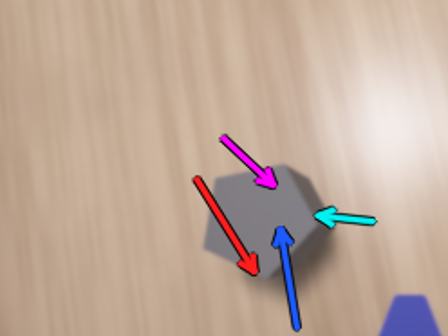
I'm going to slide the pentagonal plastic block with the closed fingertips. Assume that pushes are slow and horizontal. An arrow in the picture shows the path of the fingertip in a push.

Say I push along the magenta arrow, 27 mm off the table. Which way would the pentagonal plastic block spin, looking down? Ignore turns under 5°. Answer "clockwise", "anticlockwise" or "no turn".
clockwise
